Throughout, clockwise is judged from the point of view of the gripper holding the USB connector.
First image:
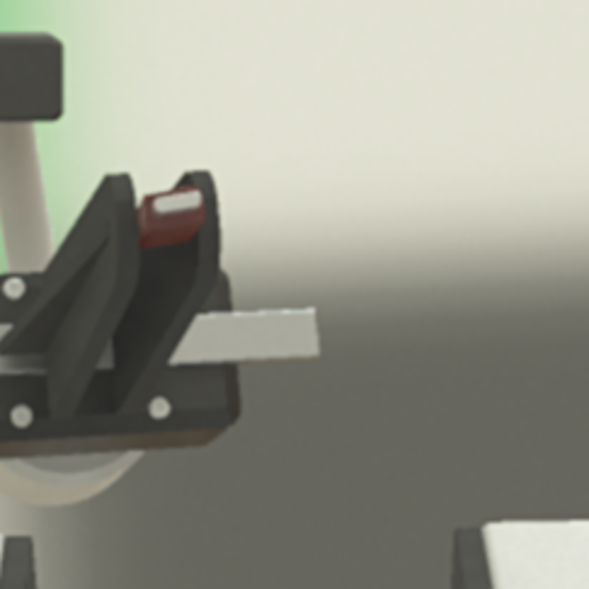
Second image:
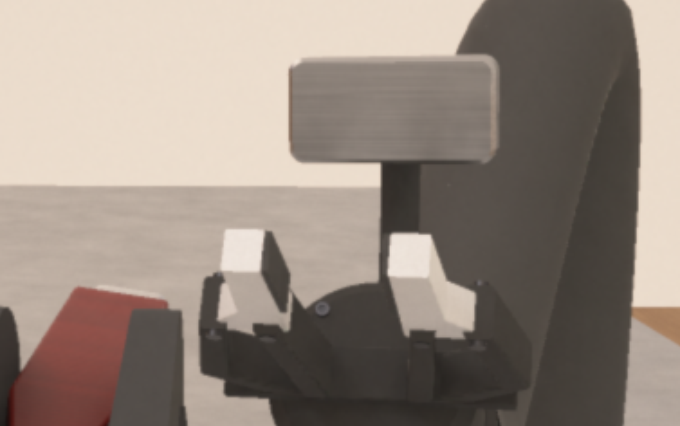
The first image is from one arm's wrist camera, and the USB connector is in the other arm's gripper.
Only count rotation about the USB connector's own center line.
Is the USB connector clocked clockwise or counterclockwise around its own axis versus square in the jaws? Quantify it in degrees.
7 degrees clockwise
